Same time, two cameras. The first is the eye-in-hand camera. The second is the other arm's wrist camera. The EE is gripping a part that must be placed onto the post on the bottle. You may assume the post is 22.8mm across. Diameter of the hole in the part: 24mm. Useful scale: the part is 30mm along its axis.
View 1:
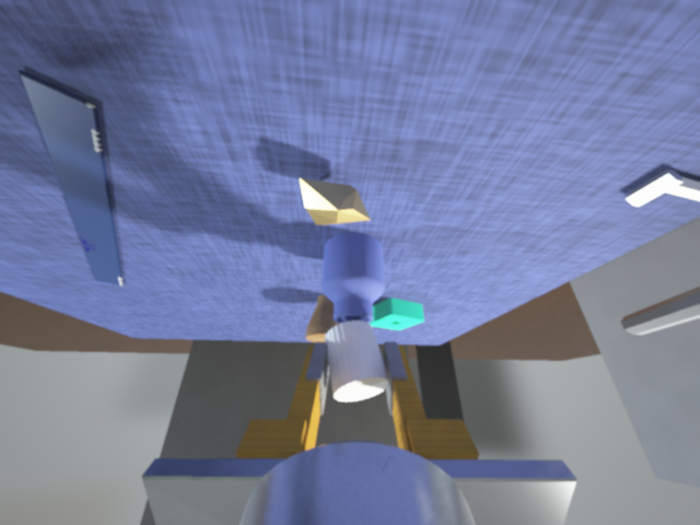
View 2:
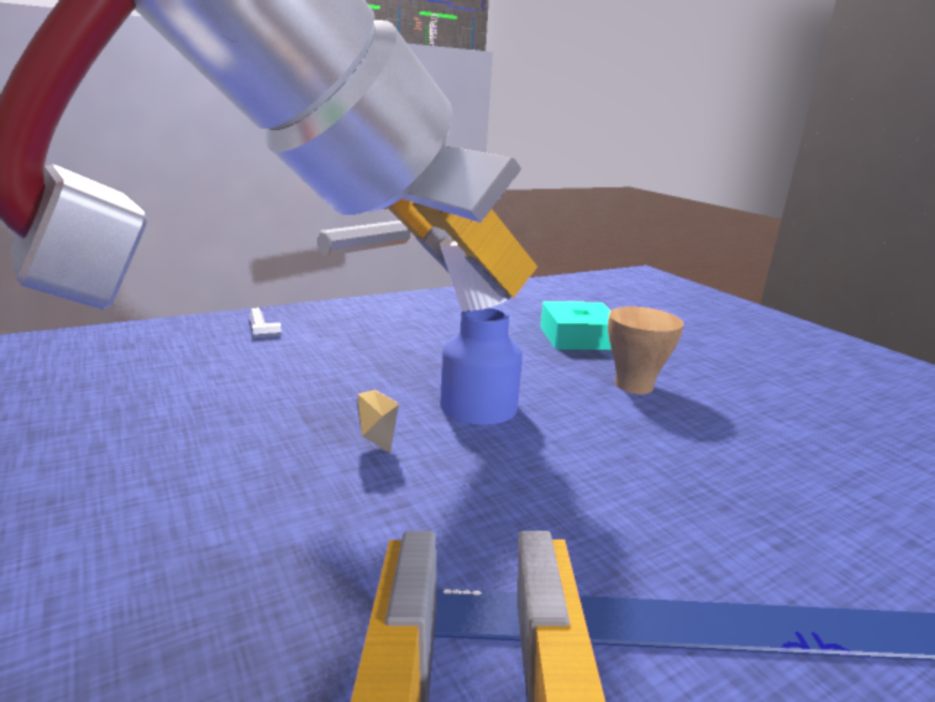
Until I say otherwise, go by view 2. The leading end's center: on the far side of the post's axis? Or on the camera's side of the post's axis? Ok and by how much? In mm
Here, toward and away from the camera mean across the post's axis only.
2 mm to the camera's side
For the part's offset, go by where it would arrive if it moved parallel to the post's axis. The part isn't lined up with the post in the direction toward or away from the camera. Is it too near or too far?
Too near
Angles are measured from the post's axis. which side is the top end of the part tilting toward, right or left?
left
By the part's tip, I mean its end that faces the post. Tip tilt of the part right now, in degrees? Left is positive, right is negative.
-20°
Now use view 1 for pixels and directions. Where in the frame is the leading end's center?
(349, 334)
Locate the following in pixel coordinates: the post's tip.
(353, 320)
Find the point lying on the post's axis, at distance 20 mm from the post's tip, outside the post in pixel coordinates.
(353, 356)
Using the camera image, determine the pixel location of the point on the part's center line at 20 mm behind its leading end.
(357, 369)
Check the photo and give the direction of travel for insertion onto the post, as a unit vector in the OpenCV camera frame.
[0.00, -0.88, 0.47]
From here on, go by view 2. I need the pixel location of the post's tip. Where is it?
(485, 313)
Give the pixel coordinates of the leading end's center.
(488, 298)
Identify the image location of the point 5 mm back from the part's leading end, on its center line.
(485, 288)
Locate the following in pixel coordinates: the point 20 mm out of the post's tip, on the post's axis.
(488, 272)
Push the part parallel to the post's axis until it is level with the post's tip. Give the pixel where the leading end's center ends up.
(487, 315)
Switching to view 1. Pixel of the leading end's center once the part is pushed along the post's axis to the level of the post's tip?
(349, 320)
